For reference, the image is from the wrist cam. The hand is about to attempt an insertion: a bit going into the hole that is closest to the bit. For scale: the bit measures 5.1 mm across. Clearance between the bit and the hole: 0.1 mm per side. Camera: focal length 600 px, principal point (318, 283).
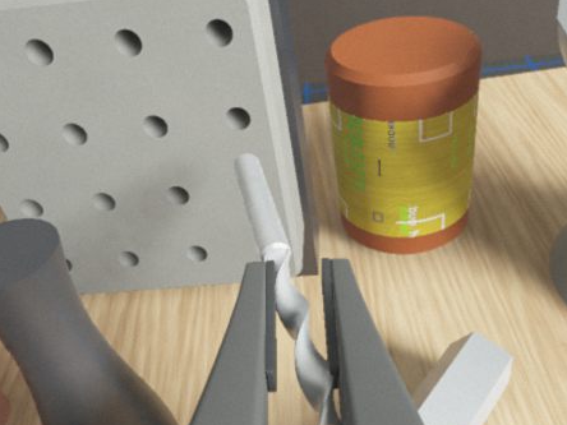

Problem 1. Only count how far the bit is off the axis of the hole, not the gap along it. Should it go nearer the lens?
Yes
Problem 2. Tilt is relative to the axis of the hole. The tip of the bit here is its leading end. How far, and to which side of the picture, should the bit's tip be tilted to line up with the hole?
16° to the right
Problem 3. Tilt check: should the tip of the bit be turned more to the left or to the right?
right
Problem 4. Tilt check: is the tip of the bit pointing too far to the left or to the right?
left
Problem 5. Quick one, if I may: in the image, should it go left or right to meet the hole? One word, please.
left
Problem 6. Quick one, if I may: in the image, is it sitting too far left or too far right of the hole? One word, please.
right
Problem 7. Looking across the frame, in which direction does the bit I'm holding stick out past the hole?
To the right.
